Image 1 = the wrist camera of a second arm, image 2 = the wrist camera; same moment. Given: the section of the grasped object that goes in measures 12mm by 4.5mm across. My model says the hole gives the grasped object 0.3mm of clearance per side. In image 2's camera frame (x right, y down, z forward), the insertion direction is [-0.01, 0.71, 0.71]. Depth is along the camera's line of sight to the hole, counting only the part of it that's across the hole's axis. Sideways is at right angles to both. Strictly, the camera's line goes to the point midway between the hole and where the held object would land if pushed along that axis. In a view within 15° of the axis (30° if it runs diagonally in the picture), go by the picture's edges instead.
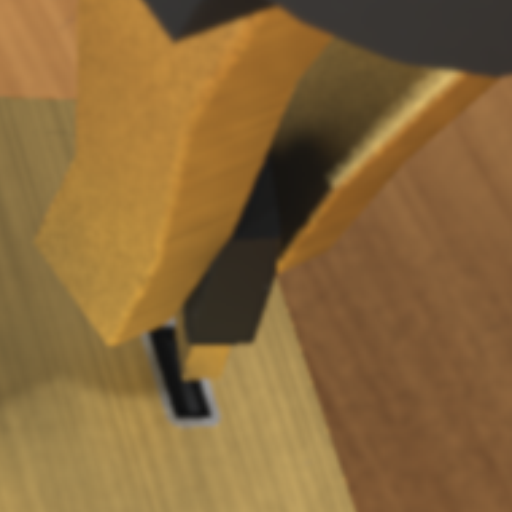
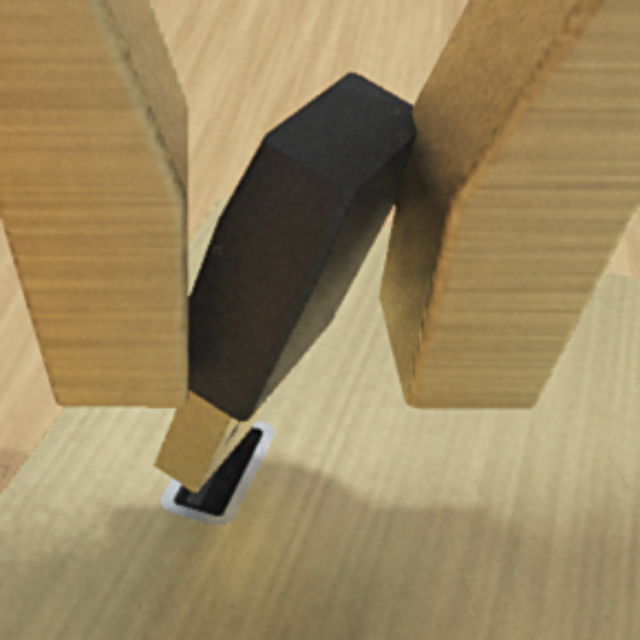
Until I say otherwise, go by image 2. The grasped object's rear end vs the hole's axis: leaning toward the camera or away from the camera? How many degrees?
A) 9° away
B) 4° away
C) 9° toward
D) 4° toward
D
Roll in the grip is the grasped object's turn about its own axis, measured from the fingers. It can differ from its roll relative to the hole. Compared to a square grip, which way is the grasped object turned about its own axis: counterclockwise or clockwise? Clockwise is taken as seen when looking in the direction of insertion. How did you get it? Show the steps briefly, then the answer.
Across its tip, its midline runs from (186, 429) to (227, 456)
Square in the fingers, that would run from (182, 438) to (230, 447)
So it's rolled about 31° clockwise
Answer: clockwise
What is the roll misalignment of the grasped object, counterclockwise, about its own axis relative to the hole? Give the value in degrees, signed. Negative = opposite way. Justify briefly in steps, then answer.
Across its tip, its midline runs from (186, 429) to (227, 456)
Matched to the hole, that would run from (184, 431) to (229, 454)
So it's rolled about 9° clockwise
Answer: -9
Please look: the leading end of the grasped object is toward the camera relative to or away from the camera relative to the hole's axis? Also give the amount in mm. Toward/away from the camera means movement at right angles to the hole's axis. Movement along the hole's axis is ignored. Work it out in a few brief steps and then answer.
Image 2: tip at (206, 442), hole at (220, 465)
Image 1: tip at (195, 333), hole at (179, 372)
Let g be the gap along the axis, d the offset away from image 2's camera, and s the offset to the right in image 2
s ≈ -1.3 mm
In image 2 it looks 2.0 mm out along the axis: 0.71 g + 0.71 d + 0.01 s = 2.0
In image 1 it looks 4.6 mm out along the axis: 0.67 g - 0.3 d - 0.68 s = 4.6
Solving: g = 4.7 mm, d = -1.9 mm
Answer: toward, 1.9 mm
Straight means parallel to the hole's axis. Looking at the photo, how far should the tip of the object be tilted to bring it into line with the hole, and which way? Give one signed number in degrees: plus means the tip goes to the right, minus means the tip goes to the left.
16°
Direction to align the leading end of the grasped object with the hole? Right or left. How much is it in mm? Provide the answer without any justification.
right, 1.3 mm
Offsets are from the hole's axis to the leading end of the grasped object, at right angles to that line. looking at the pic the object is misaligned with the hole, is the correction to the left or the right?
to the right
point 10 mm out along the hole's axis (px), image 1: (215, 324)
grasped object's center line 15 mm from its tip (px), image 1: (215, 264)
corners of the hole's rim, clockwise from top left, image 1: (145, 326), (183, 325), (213, 418), (175, 419)
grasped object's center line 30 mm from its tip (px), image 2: (339, 154)
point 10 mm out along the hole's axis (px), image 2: (223, 384)
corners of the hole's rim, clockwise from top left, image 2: (218, 417), (265, 430), (222, 518), (170, 503)
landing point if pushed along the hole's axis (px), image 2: (205, 479)
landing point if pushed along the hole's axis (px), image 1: (178, 356)
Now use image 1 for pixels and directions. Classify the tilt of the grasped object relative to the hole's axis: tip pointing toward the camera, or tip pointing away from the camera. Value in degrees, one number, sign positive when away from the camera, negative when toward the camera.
13
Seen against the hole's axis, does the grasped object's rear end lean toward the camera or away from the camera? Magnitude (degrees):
toward, 13°
